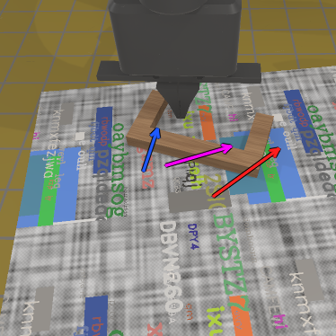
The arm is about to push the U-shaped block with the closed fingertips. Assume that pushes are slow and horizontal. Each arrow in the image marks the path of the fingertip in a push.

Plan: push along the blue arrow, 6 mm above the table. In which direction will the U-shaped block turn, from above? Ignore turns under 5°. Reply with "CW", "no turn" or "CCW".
CW
